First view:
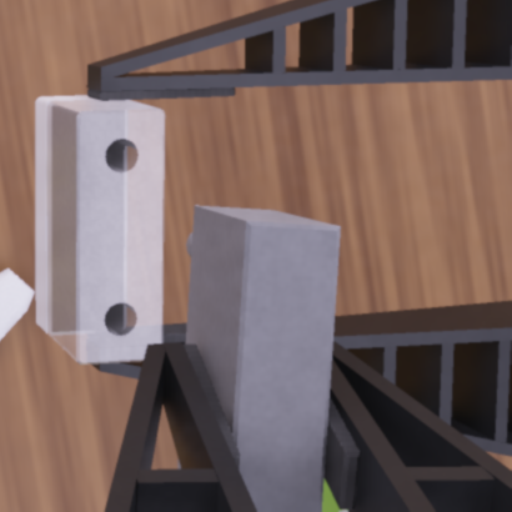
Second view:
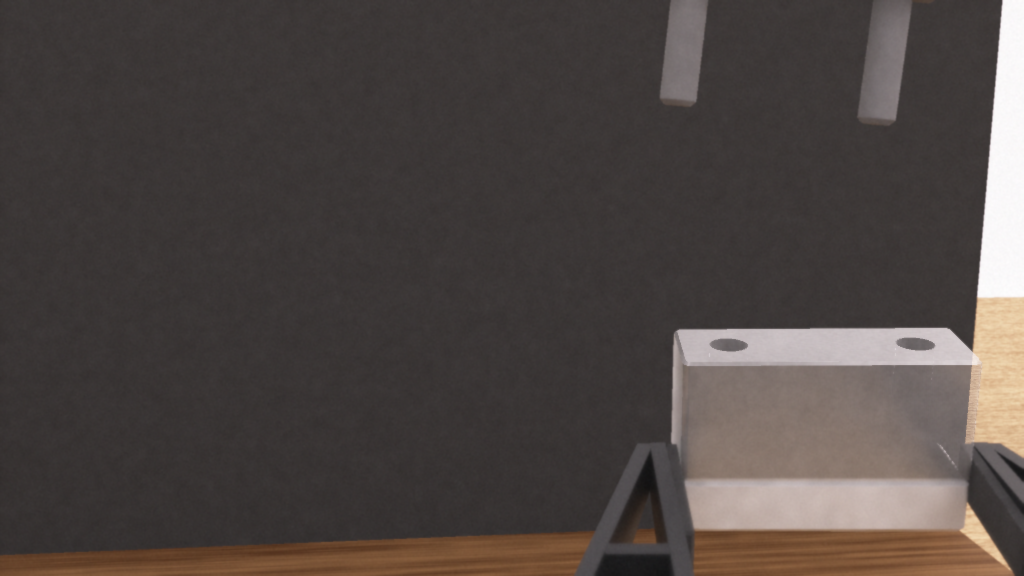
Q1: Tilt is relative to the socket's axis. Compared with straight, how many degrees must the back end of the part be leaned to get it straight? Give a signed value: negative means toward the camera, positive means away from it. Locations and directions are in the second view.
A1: -11.3°
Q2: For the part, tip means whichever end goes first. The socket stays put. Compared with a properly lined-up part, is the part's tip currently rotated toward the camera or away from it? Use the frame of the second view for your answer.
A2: The tip is rotated 11.3° toward the camera.
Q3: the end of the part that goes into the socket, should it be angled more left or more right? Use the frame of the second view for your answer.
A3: right
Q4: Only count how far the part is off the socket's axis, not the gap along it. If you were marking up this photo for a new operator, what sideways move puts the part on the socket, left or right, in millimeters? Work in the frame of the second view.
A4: Right, 7 mm
